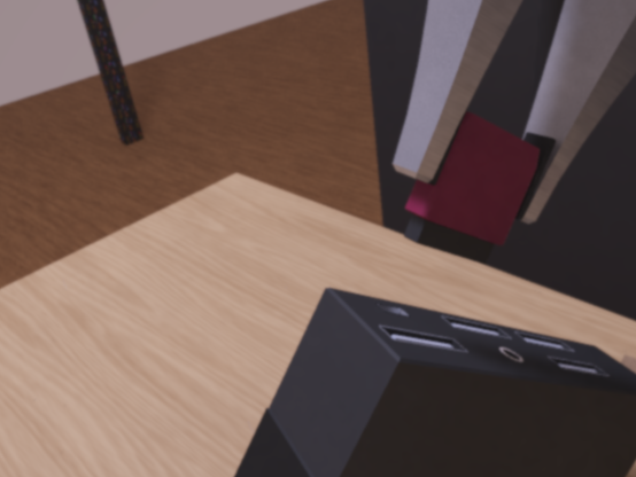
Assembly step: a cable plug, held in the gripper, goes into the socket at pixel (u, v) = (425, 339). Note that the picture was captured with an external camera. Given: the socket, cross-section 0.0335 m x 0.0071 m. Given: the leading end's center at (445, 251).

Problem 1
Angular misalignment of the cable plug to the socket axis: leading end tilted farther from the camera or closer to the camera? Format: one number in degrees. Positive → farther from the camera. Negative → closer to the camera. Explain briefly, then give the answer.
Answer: If it were straight, the cable plug would be seen about 81° from end-on
It's seen about 85° from end-on
Its back end leans 85 - 81 = 4° farther from the camera, so its leading end points closer to the camera
=> -4
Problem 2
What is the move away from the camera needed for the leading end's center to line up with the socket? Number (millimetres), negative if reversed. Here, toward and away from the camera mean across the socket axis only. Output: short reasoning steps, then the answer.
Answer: Leading end at (445, 251), socket at (425, 339)
Gap along the axis ≈ 27.3 mm
Pushed straight in, it lands at (408, 324)
Its miss has a component of 5.0 px farther from the camera
Scale that way ≈ 0.89 px/mm
Offset = 5.0 / 0.89 = 5.6 mm
=> -5.6
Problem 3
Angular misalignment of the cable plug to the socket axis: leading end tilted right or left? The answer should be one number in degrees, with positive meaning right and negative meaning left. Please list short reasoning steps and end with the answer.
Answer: Leading end at (445, 251)
30 mm back along its center line: (483, 163)
If it were straight, that would be at (489, 165)
The difference has a component of 7.2 px left
At about 3.27 px/mm, that's 7.2 / 3.27 = 2.2 mm
Its back end leans asin(2.2 / 30) = 4° that way, so its leading end points right
=> +4
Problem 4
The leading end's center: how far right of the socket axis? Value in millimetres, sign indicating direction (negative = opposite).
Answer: -6.8
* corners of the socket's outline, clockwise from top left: (380, 326), (453, 339), (466, 351), (393, 338)
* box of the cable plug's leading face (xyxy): [402, 236, 485, 265]
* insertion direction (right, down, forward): [-0.41, 0.89, 0.20]
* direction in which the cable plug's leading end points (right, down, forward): [-0.37, 0.92, 0.12]
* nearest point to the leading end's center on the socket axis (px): (464, 263)
